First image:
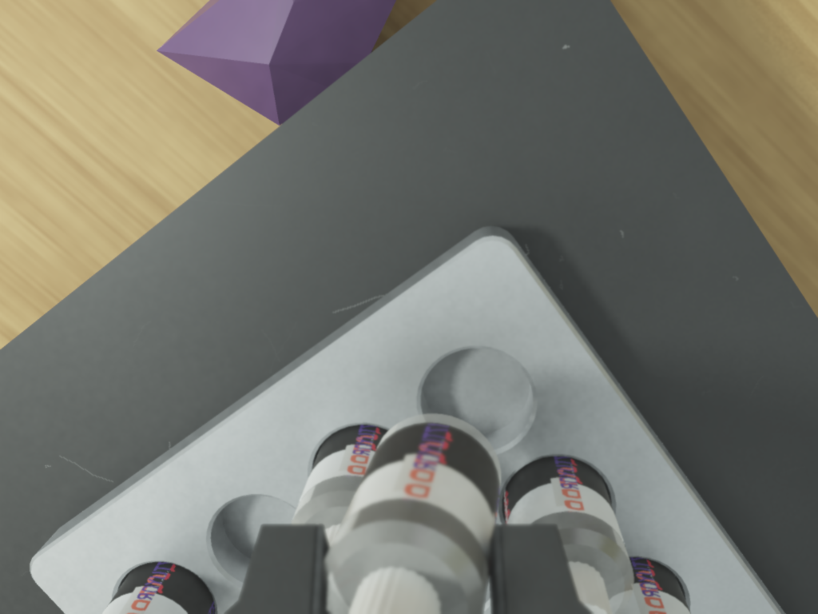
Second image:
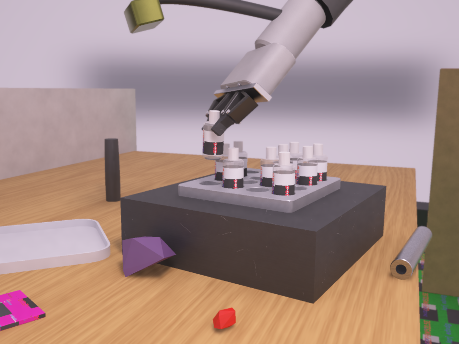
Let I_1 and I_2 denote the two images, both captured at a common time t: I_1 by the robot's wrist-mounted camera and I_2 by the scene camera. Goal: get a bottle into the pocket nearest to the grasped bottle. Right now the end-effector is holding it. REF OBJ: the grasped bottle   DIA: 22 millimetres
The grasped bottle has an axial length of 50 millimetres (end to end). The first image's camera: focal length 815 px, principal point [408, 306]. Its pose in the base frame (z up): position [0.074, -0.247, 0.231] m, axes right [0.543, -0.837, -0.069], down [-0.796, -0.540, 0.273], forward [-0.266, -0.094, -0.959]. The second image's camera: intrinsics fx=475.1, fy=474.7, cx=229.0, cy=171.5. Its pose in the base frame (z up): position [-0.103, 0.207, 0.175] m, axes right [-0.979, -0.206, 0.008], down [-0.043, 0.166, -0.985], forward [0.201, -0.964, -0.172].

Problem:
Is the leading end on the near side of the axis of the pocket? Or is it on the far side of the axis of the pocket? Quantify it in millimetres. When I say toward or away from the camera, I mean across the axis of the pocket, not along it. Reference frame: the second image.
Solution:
near side, 6.4 mm
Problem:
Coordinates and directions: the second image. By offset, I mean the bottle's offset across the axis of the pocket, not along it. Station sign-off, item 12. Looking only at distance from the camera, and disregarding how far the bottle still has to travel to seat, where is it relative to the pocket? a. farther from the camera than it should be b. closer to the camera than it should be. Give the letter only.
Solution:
b
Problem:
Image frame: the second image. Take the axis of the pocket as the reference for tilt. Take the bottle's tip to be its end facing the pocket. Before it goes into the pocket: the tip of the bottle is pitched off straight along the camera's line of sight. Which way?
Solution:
Away from the lens
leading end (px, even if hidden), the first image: [438, 467]
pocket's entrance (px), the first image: [476, 402]
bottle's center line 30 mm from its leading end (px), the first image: [409, 567]
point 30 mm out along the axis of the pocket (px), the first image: [478, 470]
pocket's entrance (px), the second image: [210, 183]
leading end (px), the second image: [212, 158]
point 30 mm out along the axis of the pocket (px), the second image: [210, 155]
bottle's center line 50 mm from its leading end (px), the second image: [214, 111]
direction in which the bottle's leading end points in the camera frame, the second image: [-0.05, 0.96, 0.26]
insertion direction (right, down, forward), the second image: [-0.01, 0.99, 0.17]
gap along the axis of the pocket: 28.4 mm
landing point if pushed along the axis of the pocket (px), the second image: [212, 184]
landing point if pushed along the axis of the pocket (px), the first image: [442, 404]
